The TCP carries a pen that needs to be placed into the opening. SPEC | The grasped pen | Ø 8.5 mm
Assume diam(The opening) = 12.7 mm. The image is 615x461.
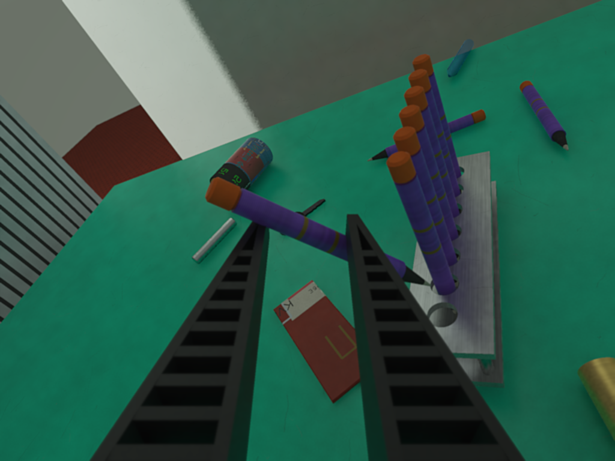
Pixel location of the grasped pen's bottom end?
(430, 285)

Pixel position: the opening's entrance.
(442, 314)

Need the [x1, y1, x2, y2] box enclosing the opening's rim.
[426, 302, 457, 327]

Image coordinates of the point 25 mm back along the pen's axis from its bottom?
(381, 263)

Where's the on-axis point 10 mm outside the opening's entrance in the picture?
(436, 300)

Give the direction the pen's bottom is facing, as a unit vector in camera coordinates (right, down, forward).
[0.85, 0.37, 0.37]

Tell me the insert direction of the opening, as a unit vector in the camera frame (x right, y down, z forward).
[0.43, 0.70, 0.57]

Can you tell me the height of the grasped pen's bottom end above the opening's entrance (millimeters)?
19

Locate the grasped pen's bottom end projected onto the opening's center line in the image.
(430, 286)

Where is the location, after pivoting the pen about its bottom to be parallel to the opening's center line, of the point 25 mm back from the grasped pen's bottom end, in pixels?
(412, 242)

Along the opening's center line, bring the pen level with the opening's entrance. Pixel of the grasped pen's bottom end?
(441, 313)

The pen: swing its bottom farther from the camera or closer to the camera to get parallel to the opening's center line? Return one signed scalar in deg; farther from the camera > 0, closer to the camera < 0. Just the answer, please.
-1

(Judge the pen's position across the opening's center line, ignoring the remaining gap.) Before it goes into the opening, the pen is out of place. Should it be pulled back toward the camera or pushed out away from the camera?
Pulled back

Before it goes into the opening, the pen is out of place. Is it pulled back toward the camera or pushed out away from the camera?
Pushed out

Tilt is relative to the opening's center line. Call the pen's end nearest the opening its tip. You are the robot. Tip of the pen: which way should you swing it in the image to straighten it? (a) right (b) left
b
